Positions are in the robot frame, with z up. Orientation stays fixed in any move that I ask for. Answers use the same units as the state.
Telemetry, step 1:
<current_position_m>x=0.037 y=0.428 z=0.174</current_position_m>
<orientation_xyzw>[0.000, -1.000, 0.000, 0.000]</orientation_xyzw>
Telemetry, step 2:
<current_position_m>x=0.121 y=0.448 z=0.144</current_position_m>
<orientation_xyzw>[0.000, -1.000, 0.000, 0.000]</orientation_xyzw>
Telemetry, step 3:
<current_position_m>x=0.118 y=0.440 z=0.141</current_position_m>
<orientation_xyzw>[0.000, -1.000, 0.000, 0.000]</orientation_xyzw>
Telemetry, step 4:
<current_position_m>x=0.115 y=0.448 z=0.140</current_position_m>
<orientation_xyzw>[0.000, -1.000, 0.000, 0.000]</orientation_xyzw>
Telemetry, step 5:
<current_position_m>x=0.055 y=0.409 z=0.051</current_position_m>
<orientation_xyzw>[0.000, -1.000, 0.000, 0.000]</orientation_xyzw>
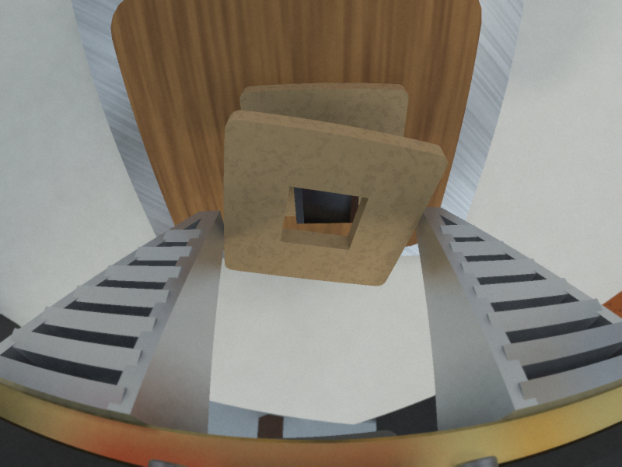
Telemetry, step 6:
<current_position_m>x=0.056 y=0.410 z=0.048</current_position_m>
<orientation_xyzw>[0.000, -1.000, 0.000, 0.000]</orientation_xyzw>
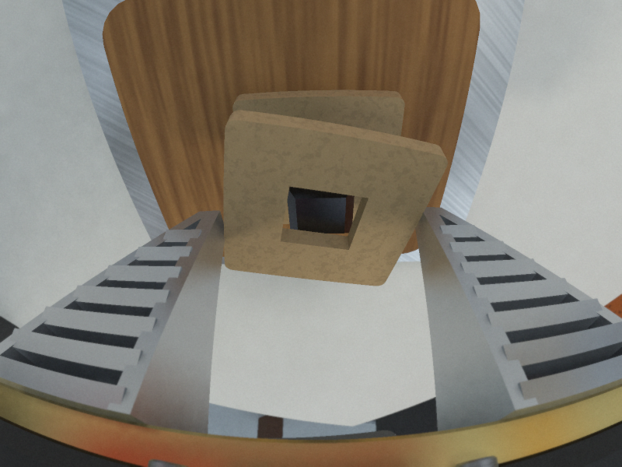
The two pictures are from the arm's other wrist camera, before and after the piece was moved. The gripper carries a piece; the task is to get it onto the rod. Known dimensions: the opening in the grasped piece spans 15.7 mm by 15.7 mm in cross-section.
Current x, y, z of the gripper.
x=0.056 y=0.410 z=0.048
